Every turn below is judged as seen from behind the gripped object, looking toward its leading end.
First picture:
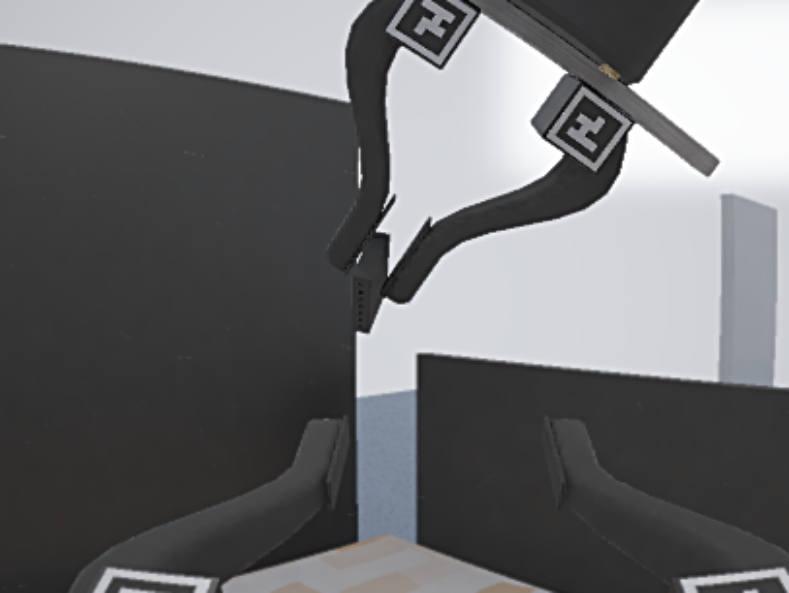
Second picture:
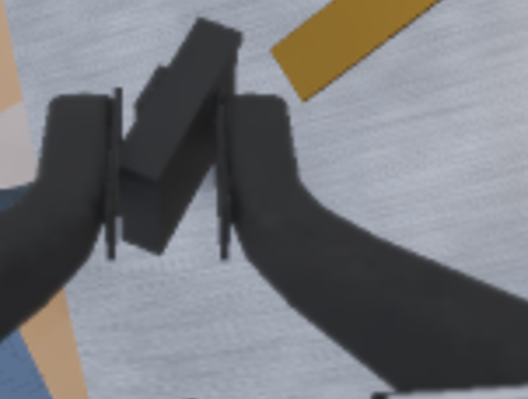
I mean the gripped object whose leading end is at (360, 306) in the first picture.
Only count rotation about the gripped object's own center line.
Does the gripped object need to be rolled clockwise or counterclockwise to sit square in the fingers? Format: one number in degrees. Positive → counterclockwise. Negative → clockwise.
25.6
